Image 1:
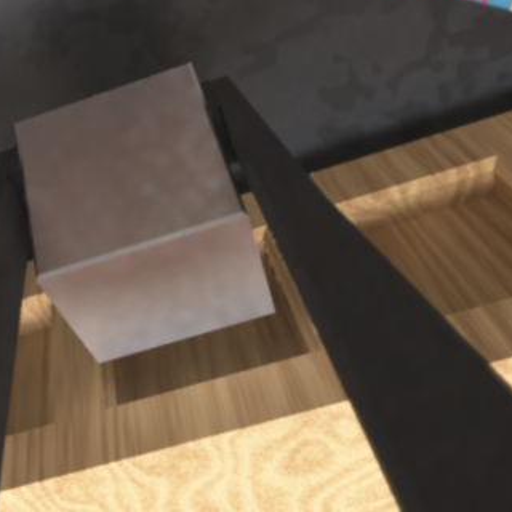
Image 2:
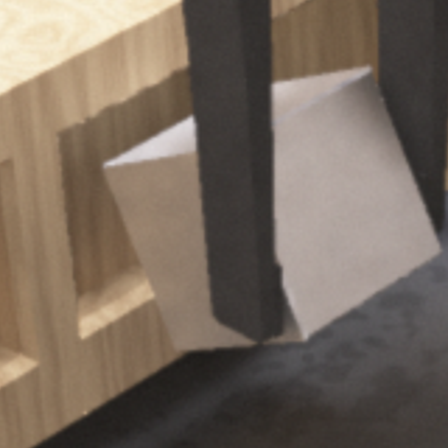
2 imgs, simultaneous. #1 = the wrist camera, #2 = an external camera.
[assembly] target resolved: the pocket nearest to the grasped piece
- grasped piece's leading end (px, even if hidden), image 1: (165, 262)
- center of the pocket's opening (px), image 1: (193, 308)
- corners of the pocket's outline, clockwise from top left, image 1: (103, 279), (259, 232), (307, 345), (113, 398)
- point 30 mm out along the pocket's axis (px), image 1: (149, 190)
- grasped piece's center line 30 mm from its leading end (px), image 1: (126, 181)
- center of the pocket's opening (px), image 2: (152, 191)
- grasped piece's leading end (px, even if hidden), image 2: (207, 218)
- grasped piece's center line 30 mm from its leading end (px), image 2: (317, 204)
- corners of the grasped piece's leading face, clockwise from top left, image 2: (103, 169), (238, 94), (305, 266), (175, 345)
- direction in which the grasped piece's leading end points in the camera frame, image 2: [-0.61, 0.12, 0.79]
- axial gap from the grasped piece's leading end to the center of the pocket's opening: 11.0 mm
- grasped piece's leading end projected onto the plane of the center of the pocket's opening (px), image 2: (163, 200)
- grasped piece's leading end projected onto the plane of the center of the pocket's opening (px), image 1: (180, 302)

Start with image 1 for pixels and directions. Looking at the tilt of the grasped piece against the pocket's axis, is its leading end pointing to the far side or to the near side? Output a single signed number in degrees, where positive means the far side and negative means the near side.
+24

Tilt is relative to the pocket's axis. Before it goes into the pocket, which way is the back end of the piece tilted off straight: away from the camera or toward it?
The back end is tilted 24° toward the camera.

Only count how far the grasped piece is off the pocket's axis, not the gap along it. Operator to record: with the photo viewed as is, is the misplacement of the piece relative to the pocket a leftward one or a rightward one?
Leftward

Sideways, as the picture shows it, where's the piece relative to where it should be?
Too far left

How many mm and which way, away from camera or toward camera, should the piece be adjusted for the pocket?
3.1 mm toward the camera.

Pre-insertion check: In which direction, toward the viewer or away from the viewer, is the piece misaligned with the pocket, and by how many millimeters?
Away from the viewer, 3.1 mm

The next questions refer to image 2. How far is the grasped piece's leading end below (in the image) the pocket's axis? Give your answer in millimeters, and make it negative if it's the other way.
+0.8

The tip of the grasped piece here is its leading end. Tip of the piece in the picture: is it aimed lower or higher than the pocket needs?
lower

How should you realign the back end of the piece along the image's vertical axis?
Tilt it down
